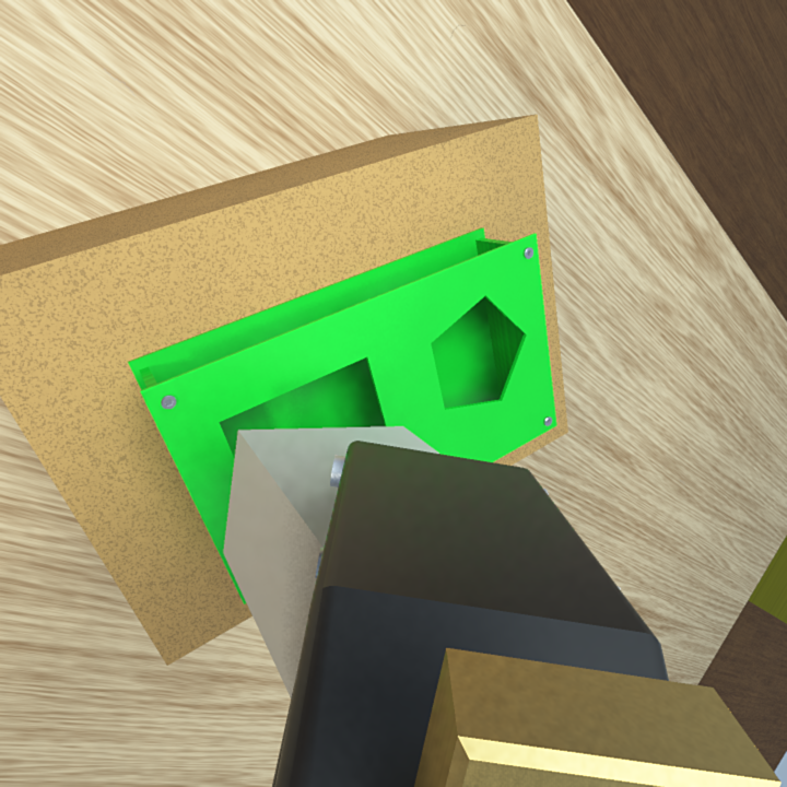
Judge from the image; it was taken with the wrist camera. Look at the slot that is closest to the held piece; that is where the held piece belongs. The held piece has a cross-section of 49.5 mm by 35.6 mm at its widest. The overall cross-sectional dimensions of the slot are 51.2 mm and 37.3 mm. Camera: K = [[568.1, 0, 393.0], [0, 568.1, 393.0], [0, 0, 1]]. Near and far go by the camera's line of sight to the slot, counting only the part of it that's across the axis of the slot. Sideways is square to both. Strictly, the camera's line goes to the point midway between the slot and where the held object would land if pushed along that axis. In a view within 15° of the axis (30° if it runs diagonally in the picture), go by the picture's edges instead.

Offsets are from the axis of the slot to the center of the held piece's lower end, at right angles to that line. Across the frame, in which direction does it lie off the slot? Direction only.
left

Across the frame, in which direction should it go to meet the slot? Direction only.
right

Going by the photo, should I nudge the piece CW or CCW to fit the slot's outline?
Nudge it 26° CCW.

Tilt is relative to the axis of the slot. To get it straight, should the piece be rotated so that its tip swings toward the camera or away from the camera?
Away from the camera

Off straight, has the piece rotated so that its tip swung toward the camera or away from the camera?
Toward the camera

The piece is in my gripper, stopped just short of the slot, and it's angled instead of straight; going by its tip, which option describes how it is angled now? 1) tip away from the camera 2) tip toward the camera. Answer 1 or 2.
2
